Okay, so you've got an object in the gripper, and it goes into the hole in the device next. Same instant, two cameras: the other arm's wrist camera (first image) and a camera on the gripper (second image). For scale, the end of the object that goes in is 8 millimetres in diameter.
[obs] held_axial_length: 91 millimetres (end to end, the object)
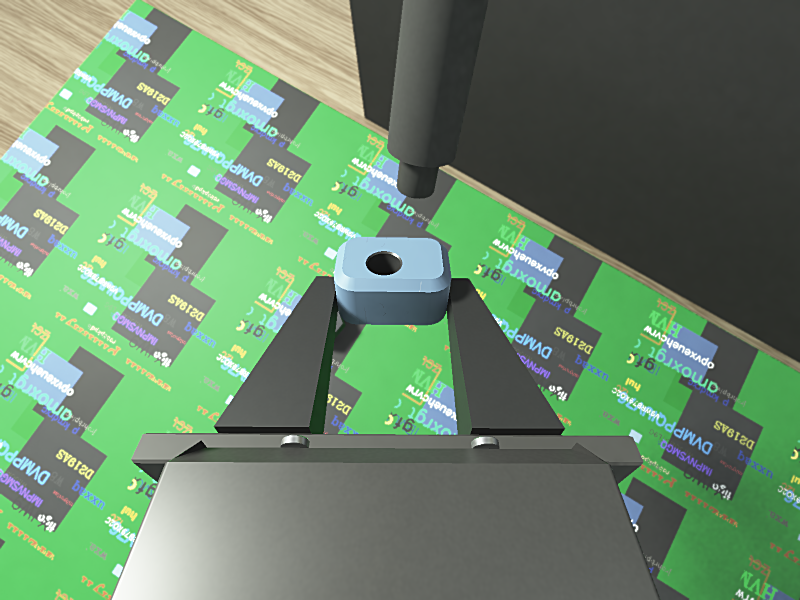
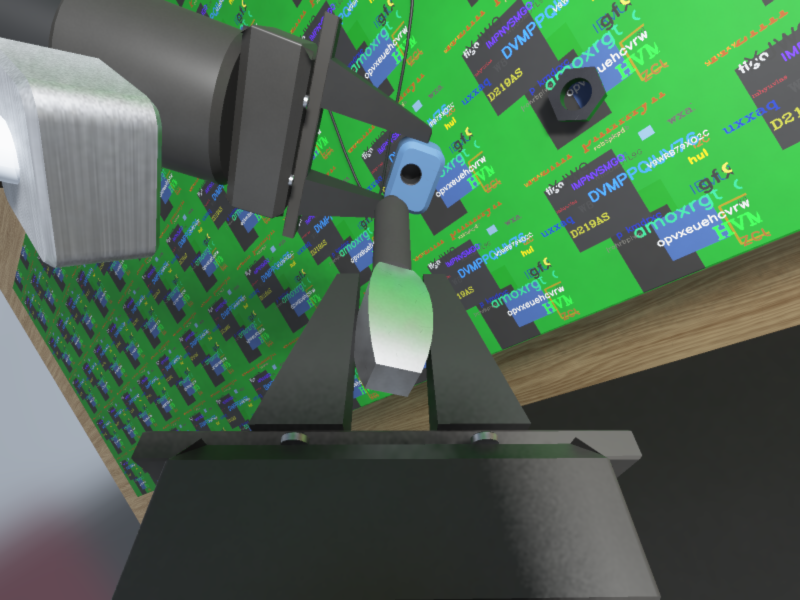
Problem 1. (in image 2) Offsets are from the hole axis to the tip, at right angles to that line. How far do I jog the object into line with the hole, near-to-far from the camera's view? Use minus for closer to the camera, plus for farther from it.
-4 mm

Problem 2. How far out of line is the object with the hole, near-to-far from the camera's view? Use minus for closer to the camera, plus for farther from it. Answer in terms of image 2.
+4 mm

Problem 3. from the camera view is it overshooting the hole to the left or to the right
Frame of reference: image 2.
to the left

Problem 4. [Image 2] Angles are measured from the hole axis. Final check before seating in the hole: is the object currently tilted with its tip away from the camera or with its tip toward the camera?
It is tilted with its tip 5.8° toward the camera.
